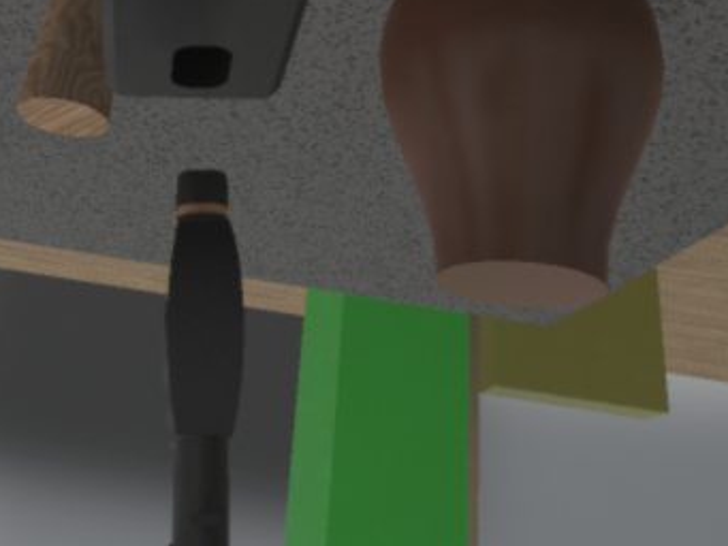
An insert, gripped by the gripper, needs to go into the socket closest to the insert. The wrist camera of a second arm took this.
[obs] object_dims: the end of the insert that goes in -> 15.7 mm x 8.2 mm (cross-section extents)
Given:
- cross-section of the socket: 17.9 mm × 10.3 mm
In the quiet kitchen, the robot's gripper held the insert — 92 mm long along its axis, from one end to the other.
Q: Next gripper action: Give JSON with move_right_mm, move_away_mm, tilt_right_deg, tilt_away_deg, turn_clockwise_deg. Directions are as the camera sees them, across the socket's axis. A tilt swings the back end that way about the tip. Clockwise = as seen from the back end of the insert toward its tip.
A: {"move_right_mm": 0.0, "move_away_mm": 0.0, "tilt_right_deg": 0, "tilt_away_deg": 0, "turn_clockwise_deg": 0}
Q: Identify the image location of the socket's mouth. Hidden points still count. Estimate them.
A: [201, 67]
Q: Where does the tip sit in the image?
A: [200, 184]
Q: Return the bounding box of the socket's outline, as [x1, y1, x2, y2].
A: [170, 45, 232, 88]
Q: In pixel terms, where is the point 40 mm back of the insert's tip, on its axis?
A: [200, 447]
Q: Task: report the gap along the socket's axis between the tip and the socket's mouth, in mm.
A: 21 mm
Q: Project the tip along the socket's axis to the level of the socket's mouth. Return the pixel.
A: [201, 67]
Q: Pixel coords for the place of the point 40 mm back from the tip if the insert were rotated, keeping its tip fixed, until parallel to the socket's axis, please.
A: [200, 447]
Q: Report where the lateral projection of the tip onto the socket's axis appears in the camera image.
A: [200, 184]
